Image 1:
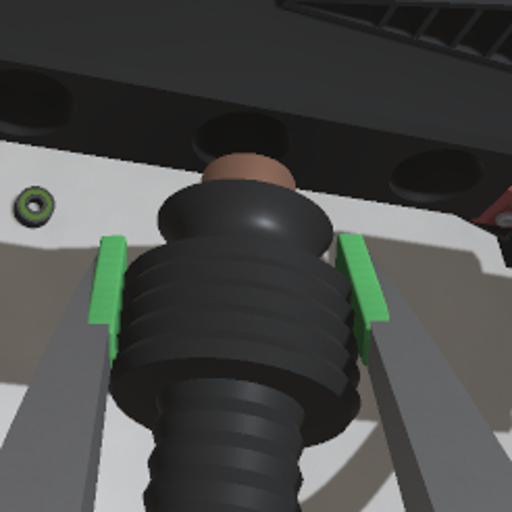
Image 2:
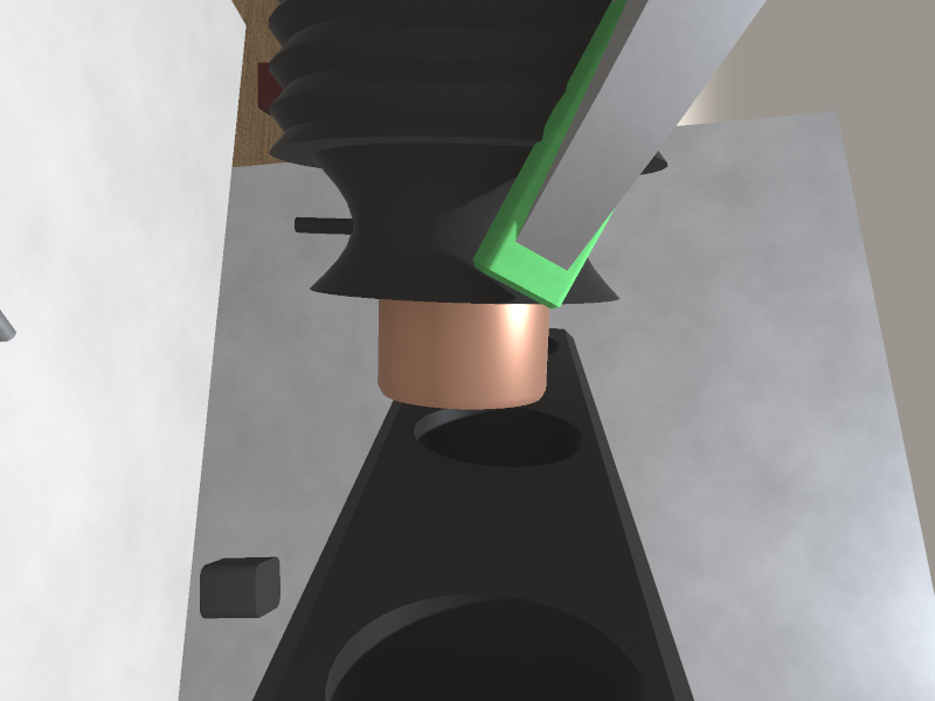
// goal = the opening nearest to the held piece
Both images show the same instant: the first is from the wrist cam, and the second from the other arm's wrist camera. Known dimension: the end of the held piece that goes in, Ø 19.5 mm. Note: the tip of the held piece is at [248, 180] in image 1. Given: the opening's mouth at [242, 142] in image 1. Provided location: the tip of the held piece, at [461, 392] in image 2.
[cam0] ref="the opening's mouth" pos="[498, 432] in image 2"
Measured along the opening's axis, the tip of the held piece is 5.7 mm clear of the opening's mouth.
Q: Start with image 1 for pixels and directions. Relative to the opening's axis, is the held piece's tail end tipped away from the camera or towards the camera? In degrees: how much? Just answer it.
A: Towards, 1°

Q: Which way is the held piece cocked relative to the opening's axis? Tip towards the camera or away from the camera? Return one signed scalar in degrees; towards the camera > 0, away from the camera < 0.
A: -1
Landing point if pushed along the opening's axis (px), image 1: [247, 157]
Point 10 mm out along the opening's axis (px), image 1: [244, 183]
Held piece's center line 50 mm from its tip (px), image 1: [227, 438]
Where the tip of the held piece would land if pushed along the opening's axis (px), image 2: [459, 438]

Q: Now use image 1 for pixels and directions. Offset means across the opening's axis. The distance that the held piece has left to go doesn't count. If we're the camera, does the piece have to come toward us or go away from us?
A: toward us

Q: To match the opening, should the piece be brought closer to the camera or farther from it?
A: Closer

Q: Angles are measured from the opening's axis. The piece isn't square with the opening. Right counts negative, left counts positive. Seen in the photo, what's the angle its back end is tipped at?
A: 7°
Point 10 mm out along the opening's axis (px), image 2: [503, 353]

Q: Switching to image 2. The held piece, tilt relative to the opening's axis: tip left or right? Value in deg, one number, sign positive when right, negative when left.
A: +1
